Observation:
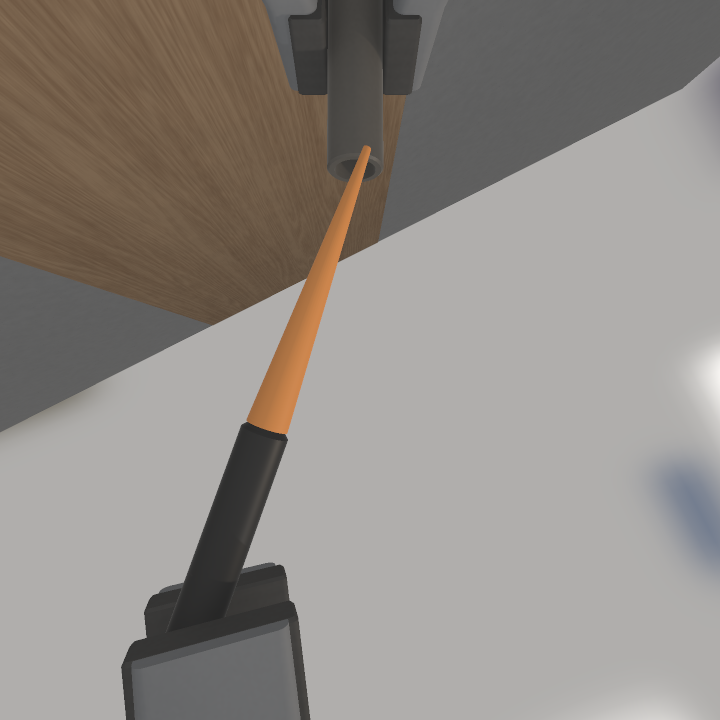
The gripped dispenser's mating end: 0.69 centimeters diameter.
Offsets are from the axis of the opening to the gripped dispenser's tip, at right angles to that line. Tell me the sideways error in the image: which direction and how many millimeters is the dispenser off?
Right, 2.2 mm
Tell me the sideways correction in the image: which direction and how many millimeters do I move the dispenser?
Left, 2.2 mm
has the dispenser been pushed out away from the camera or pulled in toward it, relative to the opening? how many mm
pulled in toward the camera, 8.2 mm
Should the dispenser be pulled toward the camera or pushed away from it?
pushed
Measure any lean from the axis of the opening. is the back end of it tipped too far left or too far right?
left
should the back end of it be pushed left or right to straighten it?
right
